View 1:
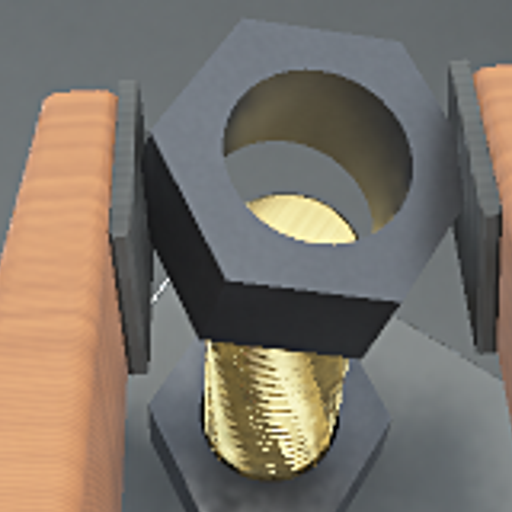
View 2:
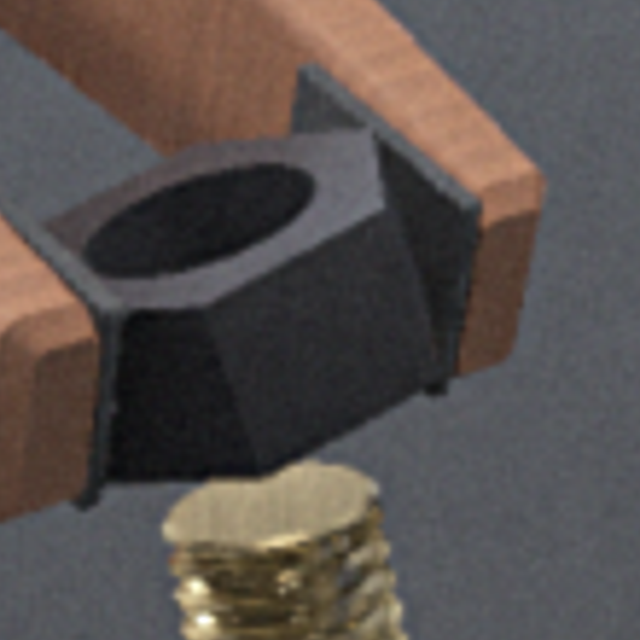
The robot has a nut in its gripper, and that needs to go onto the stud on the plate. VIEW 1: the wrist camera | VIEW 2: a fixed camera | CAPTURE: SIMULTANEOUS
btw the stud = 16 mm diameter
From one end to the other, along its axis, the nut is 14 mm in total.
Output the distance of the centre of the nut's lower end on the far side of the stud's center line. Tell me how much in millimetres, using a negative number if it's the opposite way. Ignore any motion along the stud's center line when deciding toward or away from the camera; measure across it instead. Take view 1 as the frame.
0.4

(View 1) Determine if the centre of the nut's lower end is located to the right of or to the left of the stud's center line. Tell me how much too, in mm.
0.6 mm left

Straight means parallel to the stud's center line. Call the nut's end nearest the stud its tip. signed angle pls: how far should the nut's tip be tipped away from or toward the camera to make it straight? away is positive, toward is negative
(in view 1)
+2°

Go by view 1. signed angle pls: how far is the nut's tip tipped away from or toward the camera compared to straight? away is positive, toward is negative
-2°

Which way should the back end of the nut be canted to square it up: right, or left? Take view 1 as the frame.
It should be canted left.

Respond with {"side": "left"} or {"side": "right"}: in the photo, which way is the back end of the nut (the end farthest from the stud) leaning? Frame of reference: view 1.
{"side": "right"}
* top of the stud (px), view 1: [287, 262]
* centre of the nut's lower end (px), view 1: [285, 221]
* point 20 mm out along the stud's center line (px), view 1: [298, 169]
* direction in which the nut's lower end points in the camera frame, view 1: [-0.20, 0.54, 0.82]
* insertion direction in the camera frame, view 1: [-0.03, 0.54, 0.84]
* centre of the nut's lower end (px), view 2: [259, 391]
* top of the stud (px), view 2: [269, 502]
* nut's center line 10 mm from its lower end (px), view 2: [215, 266]
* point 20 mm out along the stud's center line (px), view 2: [219, 236]
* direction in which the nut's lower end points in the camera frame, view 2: [0.27, 0.84, 0.47]
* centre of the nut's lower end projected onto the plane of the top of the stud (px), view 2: [280, 501]
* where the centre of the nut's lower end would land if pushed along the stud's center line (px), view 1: [281, 257]

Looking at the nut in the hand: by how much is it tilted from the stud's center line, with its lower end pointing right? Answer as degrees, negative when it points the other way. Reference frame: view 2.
8

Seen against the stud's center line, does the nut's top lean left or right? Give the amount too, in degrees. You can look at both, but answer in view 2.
8 degrees left
